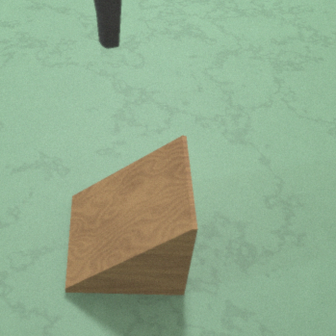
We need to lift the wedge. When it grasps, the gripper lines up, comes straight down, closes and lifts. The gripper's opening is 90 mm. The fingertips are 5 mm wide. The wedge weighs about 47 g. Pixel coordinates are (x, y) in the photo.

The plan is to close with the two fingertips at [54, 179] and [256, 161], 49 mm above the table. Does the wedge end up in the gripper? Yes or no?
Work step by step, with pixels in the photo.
Way in: clear.
Between the pads: nothing. They close 2 mm short of it.
Answer: No
